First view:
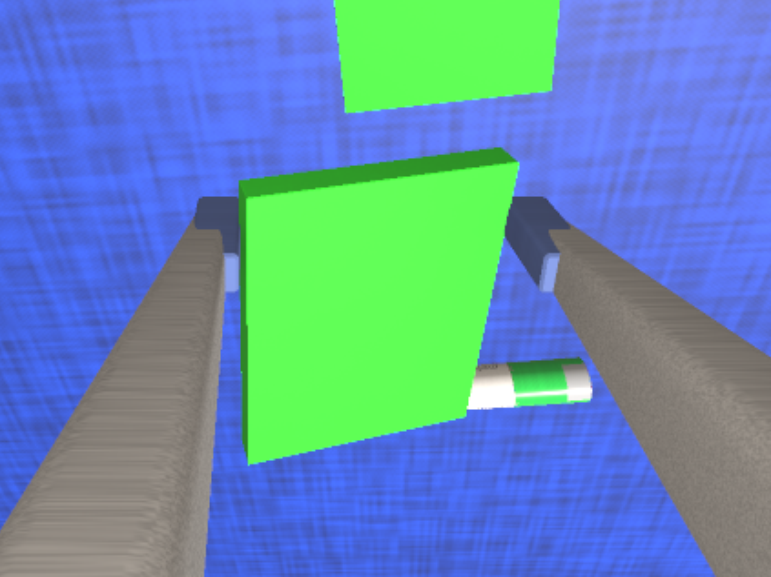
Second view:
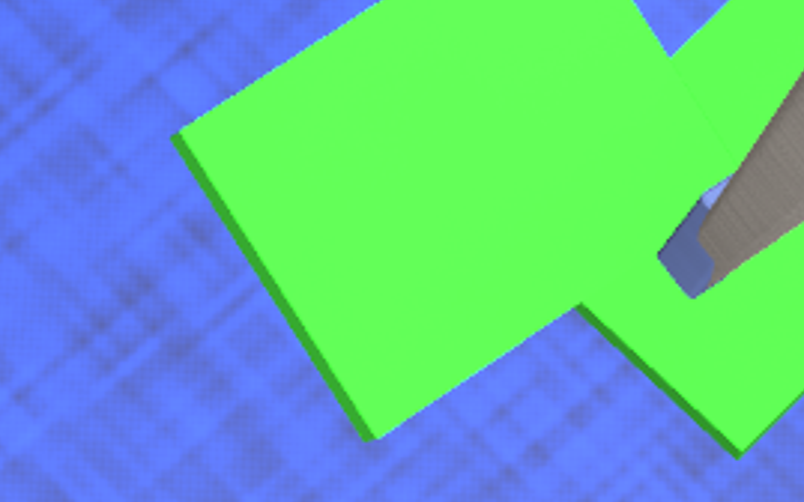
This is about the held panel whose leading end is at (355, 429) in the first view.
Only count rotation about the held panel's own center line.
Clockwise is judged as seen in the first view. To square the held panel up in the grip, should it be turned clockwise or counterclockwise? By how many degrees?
clockwise, 14°
